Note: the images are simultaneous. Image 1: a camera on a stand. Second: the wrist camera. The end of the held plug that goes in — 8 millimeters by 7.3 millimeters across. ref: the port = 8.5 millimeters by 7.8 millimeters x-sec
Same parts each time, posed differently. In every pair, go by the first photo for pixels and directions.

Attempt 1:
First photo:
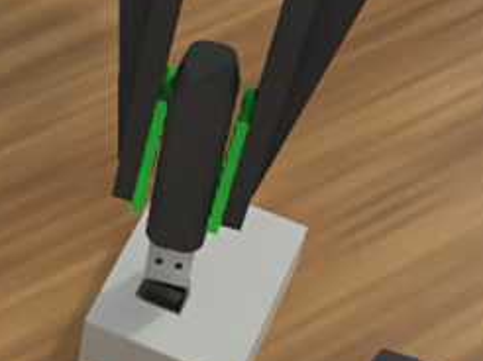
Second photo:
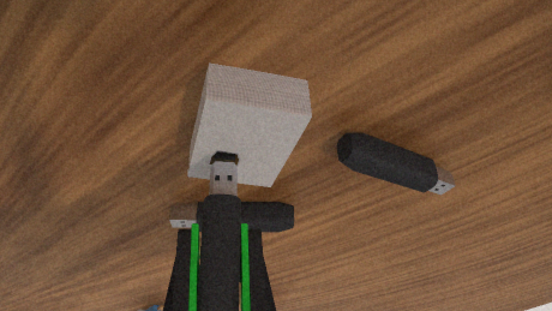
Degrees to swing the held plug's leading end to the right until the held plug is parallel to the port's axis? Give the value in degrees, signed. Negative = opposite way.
0

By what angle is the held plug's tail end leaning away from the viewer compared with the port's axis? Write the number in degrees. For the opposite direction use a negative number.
0
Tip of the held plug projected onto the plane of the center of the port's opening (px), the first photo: [165, 281]
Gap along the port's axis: 4 mm

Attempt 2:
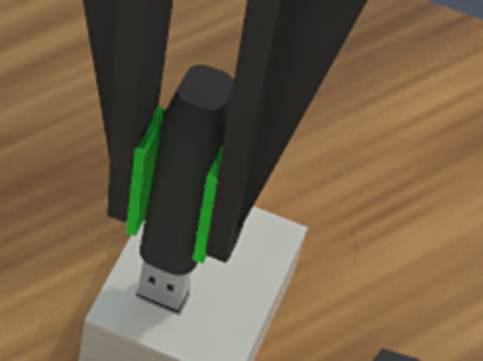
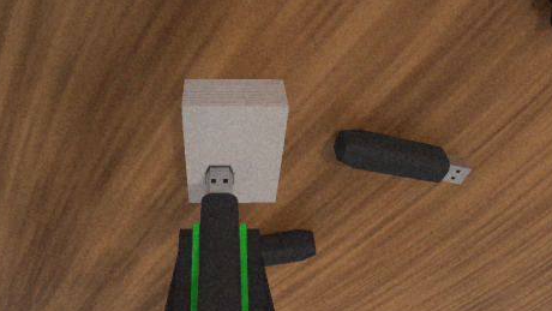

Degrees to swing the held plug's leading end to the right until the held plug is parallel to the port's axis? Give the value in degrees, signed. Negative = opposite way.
0

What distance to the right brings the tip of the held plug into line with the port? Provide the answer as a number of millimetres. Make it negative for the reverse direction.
0

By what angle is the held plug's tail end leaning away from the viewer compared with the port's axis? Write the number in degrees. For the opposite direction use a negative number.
0
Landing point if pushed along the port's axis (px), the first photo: [164, 288]
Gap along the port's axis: 0 mm

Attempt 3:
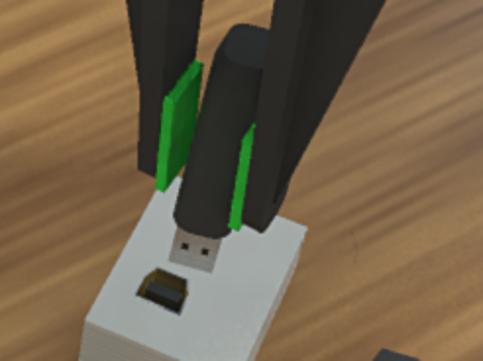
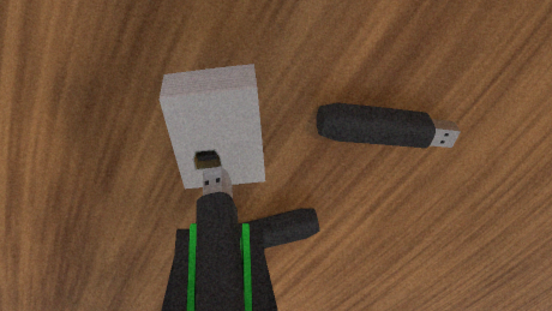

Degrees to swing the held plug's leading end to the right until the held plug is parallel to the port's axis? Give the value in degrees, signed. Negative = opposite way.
2

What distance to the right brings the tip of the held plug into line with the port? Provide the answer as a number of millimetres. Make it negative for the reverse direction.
-4

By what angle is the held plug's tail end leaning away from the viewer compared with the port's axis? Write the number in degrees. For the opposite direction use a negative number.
-1
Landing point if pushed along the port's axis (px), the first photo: [186, 286]
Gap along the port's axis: 10 mm

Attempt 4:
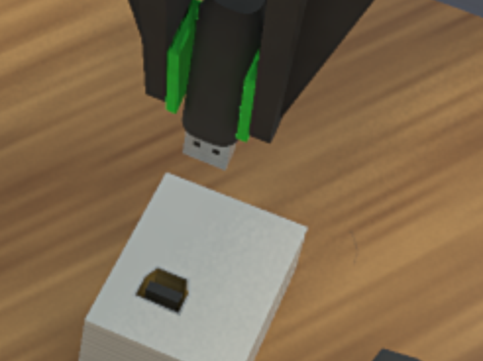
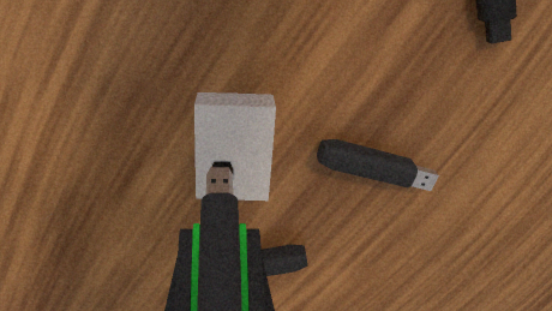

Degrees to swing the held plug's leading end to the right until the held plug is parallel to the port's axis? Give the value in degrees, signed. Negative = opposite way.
-1

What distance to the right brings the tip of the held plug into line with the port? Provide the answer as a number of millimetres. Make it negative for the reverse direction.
-3

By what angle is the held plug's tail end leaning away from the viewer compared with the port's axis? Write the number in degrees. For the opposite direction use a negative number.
-16
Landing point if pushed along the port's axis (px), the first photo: [191, 237]
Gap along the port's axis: 26 mm

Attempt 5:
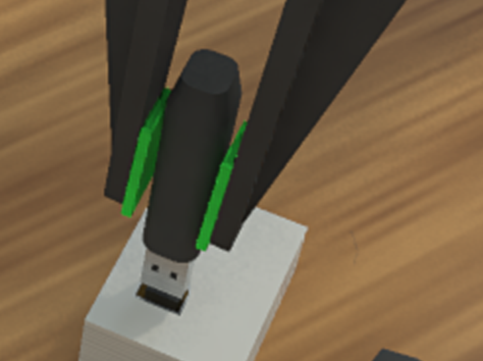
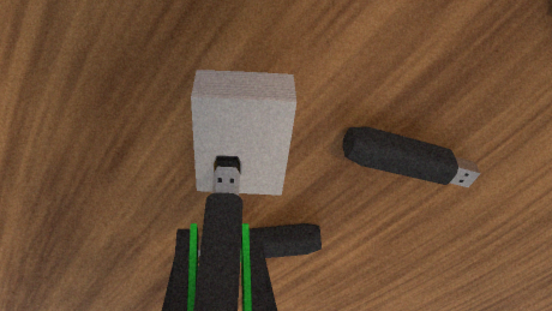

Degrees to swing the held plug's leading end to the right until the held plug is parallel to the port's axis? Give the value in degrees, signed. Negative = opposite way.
0

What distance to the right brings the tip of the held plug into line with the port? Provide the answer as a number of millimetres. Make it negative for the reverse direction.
0

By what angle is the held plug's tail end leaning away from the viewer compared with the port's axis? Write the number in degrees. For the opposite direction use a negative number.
0
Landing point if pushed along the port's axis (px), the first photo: [165, 289]
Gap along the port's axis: 4 mm
